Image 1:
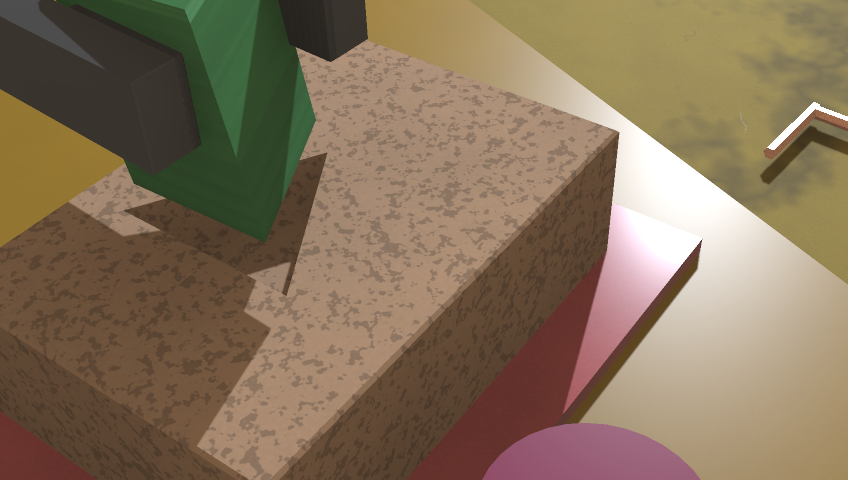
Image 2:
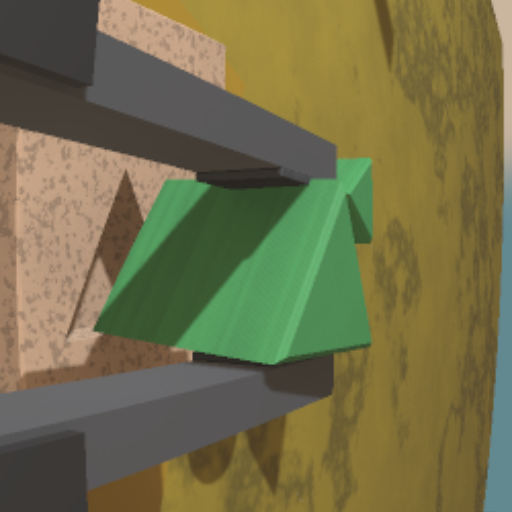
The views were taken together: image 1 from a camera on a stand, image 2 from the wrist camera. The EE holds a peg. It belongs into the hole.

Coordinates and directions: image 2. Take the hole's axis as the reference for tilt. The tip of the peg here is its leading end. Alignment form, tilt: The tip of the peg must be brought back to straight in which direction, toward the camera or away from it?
The tip must be brought back 7° toward the camera.
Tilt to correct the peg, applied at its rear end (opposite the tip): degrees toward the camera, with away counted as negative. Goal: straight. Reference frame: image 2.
-7°
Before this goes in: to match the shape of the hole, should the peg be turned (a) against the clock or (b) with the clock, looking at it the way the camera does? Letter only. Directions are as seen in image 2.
a
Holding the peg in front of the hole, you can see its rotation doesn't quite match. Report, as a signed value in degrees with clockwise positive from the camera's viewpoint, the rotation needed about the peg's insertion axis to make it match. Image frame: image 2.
-3 degrees
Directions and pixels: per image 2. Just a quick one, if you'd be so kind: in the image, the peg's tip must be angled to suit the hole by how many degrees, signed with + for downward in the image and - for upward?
+4°
